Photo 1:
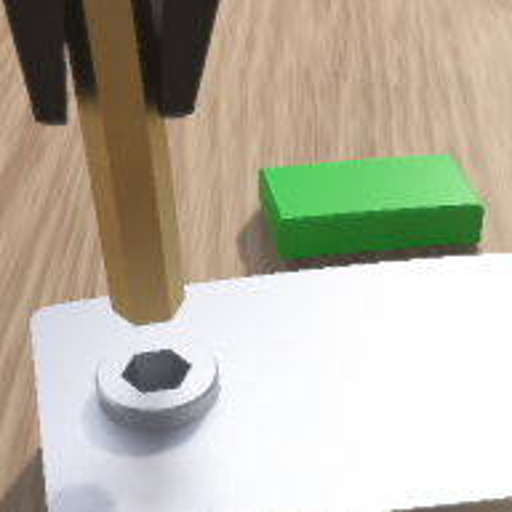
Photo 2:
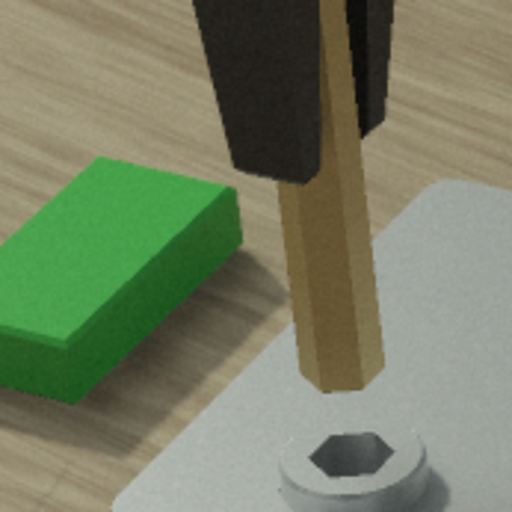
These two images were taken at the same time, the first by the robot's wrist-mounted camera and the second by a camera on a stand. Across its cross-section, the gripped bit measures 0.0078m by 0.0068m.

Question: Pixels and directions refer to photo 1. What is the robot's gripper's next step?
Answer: It's lined up and straight, so slide it straight in.
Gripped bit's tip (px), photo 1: [149, 307]
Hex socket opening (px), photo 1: [156, 370]
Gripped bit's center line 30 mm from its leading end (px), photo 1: [112, 51]
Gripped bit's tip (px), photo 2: [343, 374]
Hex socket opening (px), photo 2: [351, 454]
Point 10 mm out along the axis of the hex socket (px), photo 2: [341, 363]
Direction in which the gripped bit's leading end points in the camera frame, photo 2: [0.09, 0.80, 0.59]
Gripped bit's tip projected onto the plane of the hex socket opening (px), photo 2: [352, 454]
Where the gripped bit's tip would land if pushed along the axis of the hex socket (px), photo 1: [156, 370]
